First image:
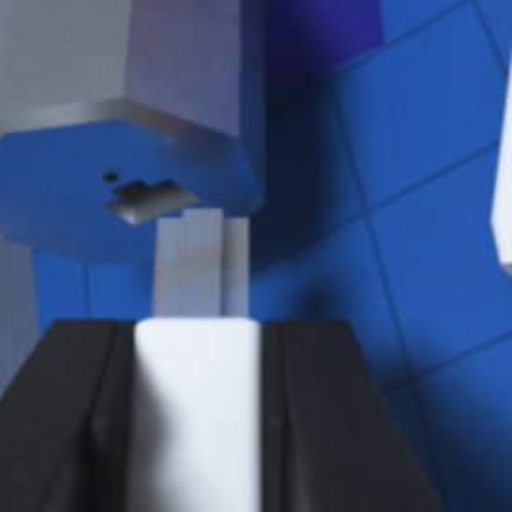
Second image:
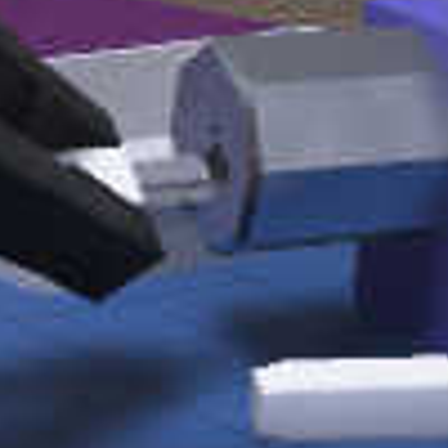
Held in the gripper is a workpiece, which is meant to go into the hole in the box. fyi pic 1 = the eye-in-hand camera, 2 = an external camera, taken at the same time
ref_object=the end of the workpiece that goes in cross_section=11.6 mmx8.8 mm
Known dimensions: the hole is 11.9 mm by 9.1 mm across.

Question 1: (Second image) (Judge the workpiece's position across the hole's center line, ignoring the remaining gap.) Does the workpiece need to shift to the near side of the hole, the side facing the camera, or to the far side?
far

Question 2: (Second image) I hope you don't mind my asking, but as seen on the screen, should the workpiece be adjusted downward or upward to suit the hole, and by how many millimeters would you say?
Upward, 2.8 mm

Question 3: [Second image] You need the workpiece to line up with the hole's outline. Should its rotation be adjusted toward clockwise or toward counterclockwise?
It should be adjusted toward counterclockwise.

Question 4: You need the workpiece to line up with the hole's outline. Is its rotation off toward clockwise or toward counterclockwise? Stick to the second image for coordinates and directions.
It's off toward clockwise.

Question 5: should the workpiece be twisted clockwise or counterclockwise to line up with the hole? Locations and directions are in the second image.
counterclockwise
